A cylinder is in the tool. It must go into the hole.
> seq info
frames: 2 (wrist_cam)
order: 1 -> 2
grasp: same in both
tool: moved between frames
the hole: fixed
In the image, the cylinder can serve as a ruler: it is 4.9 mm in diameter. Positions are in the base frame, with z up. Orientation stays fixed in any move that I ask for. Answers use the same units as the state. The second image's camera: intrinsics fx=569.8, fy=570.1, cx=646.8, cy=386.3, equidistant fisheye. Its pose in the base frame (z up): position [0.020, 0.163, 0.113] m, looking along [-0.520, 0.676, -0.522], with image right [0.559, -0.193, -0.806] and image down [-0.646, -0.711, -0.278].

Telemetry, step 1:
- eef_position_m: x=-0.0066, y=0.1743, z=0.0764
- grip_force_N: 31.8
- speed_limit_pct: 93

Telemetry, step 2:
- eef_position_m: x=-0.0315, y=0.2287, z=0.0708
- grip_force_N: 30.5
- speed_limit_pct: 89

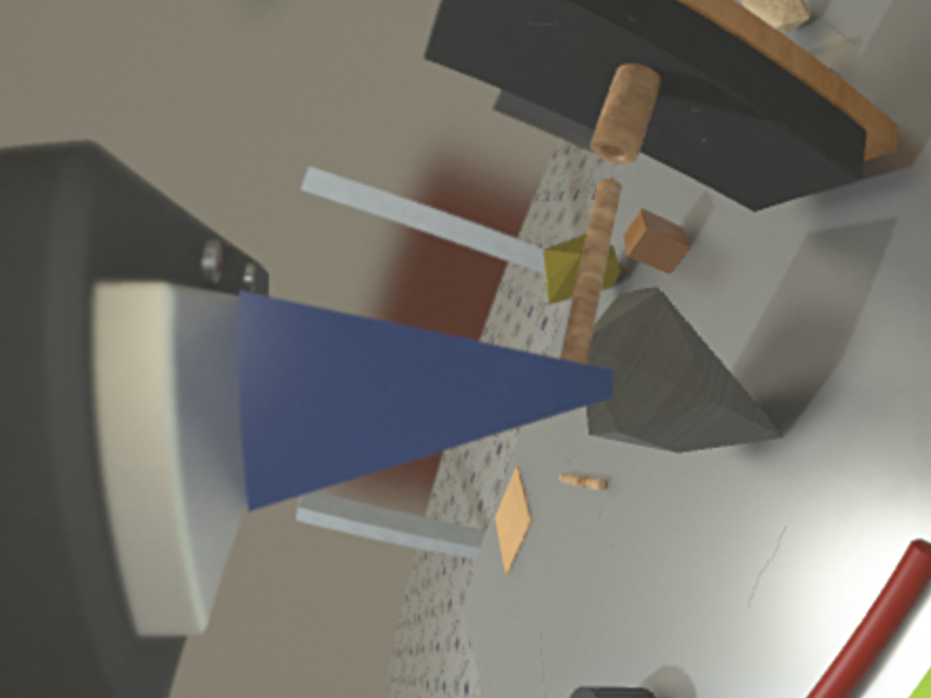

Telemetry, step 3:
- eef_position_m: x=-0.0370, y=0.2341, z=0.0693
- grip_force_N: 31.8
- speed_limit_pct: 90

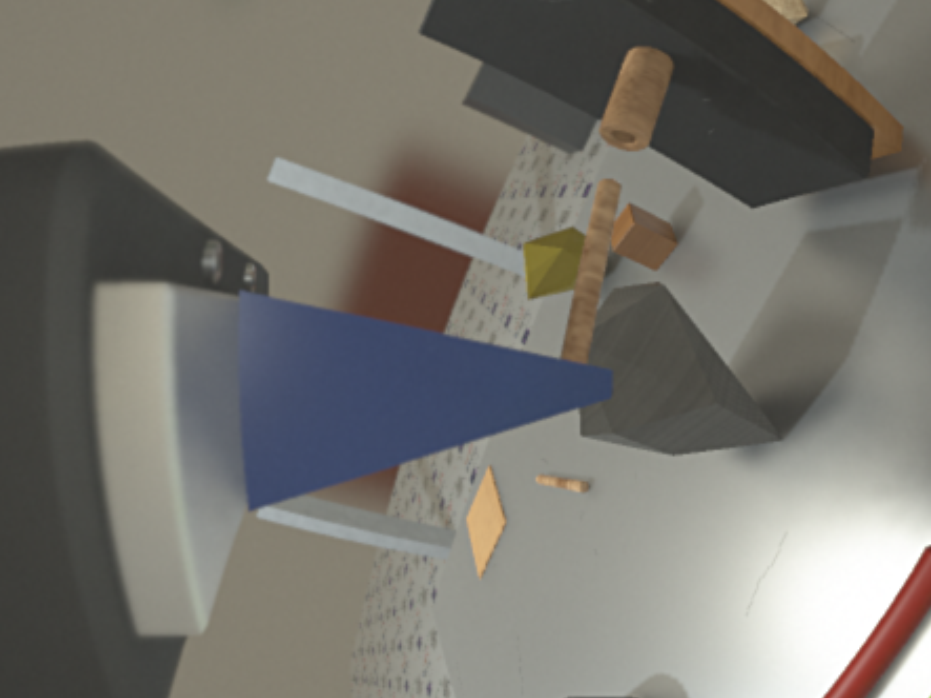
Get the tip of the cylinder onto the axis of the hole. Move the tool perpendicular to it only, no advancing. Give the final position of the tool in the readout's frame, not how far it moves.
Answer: x=-0.0356, y=0.2327, z=0.0705
